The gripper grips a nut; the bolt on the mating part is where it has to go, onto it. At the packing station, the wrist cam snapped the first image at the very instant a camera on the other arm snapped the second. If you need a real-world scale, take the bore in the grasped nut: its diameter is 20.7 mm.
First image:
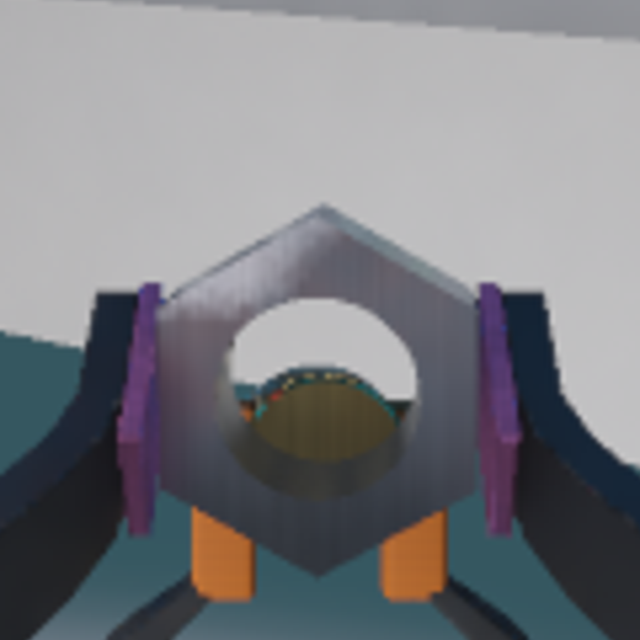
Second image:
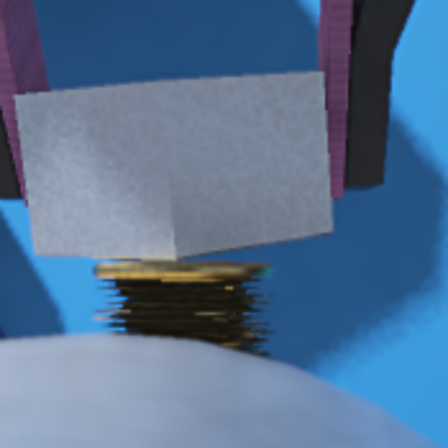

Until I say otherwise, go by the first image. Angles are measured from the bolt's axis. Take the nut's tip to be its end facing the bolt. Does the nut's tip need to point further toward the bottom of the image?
Yes
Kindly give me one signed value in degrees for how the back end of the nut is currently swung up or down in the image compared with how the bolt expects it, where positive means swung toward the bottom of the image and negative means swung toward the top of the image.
+11°
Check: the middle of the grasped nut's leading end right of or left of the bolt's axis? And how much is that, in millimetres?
0.2 mm left
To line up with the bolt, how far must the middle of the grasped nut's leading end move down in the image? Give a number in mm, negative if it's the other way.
10.3
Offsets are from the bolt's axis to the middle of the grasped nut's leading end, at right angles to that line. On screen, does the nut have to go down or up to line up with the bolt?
Down
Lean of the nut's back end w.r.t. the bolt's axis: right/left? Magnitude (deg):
4° left
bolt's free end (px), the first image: [325, 462]
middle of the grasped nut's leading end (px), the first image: [324, 369]
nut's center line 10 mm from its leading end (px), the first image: [320, 387]
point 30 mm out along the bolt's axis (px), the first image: [336, 475]
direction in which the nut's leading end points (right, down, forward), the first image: [0.05, -0.15, 0.99]
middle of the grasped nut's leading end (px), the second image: [190, 233]
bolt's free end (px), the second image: [184, 263]
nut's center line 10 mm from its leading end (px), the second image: [182, 147]
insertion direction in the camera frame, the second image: [0.00, 1.00, 0.01]
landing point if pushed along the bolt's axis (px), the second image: [190, 264]
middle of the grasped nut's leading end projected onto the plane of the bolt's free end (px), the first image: [323, 370]
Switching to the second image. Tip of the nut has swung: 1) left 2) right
2
